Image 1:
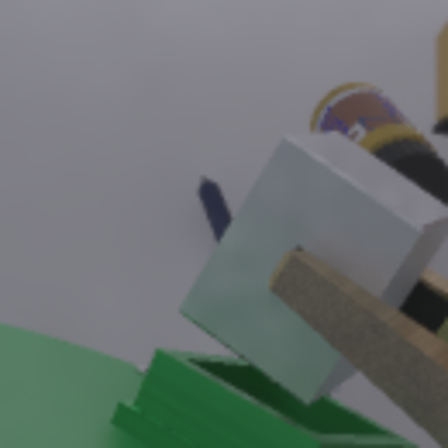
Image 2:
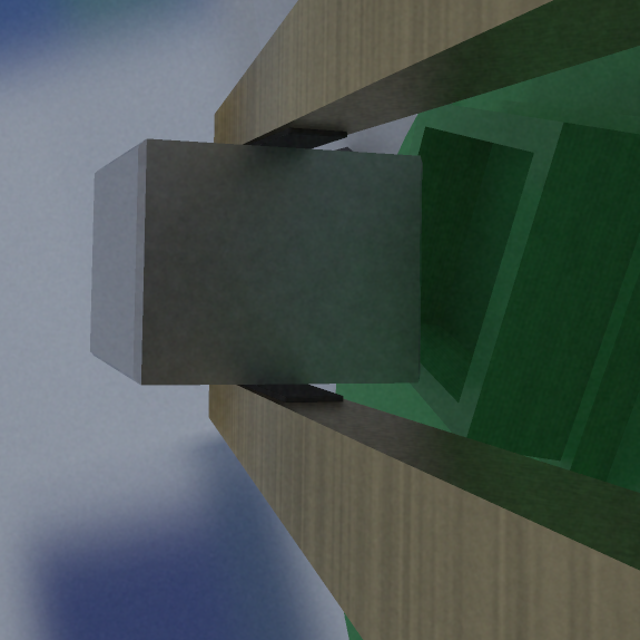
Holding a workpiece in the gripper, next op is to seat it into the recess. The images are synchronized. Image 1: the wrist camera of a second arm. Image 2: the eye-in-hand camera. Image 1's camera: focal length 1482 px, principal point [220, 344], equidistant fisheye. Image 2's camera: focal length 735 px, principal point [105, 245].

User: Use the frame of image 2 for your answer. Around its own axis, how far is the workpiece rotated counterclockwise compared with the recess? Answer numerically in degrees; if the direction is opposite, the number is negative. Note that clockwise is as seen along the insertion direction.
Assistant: 17
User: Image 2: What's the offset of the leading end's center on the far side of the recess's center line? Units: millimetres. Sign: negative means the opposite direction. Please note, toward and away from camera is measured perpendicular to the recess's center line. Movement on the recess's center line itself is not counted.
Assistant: 7.1
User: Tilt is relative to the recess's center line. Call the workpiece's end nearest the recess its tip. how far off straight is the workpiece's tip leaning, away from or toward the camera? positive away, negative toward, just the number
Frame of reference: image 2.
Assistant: +12°
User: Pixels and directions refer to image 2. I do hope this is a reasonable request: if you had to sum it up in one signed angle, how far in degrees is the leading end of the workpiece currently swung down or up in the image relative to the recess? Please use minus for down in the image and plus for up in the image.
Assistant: +6°
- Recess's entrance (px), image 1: [291, 398]
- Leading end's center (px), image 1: [268, 346]
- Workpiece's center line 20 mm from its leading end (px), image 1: [322, 261]
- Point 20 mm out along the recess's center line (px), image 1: [332, 304]
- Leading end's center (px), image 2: [363, 268]
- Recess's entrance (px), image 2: [440, 249]
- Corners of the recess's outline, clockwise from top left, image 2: [425, 126], [534, 152], [458, 403], [375, 316]
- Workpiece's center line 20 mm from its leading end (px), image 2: [240, 265]
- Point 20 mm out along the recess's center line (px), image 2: [302, 228]
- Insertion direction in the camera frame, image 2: [0.99, 0.15, 0.01]
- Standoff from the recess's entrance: 7.9 mm
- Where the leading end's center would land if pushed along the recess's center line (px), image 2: [413, 276]
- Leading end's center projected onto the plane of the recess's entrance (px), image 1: [252, 383]
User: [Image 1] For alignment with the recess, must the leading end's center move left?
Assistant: No
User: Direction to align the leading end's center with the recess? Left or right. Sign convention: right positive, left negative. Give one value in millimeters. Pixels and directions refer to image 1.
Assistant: 8.1
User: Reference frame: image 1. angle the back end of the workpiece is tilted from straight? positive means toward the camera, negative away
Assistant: +10°
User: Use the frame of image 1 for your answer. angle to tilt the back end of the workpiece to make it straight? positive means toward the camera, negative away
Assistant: -10°
